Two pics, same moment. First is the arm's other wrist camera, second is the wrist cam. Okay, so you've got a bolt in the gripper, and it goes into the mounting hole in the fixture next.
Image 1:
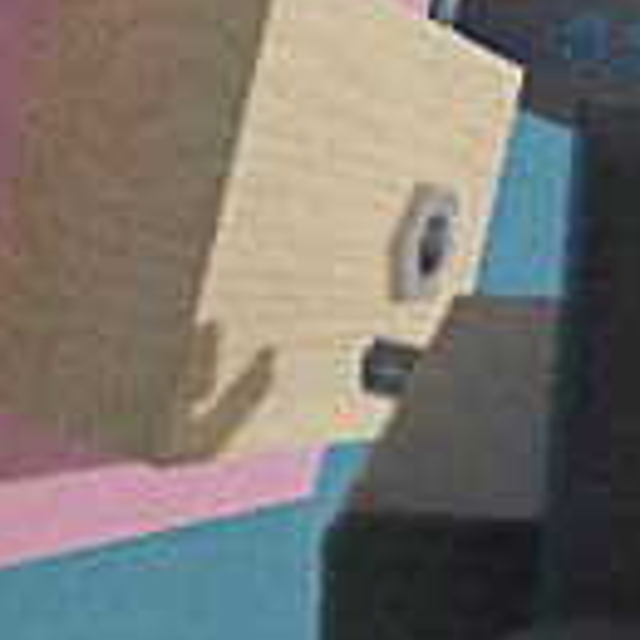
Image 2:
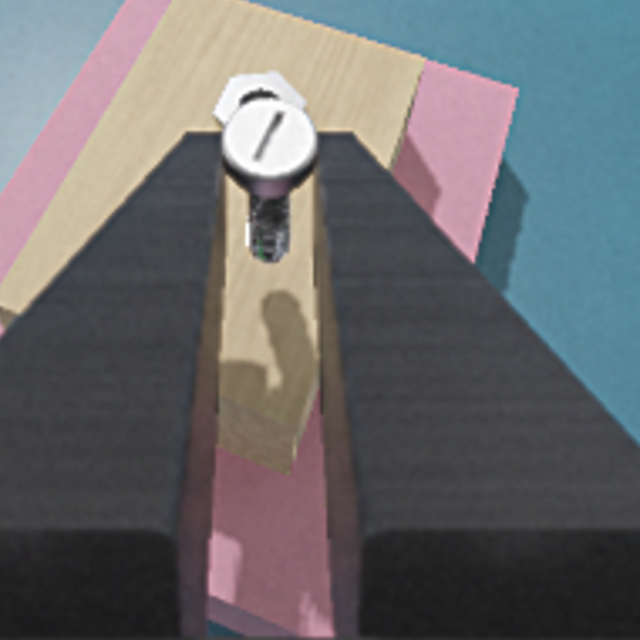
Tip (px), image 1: (371, 363)
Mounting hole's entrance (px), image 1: (432, 245)
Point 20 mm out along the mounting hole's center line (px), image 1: (602, 289)
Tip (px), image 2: (269, 245)
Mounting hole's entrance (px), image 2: (260, 106)
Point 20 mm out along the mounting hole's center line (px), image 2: (264, 30)
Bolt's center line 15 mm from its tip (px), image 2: (269, 191)
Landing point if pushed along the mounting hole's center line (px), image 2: (267, 267)
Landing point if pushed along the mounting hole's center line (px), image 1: (307, 343)
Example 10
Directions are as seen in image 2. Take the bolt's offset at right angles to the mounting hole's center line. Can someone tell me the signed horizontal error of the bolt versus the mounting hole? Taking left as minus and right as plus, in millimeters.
+2.7 mm
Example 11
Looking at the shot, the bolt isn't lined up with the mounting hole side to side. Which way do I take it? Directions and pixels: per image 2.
Left
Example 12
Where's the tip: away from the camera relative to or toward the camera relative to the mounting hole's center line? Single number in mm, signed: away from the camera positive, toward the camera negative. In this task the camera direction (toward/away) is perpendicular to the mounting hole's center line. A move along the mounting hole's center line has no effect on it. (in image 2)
-28.2
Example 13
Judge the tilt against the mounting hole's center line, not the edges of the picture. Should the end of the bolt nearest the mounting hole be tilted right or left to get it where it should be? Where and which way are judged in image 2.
left
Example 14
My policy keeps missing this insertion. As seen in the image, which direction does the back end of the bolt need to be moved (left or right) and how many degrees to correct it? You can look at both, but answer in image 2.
Right, 2 degrees
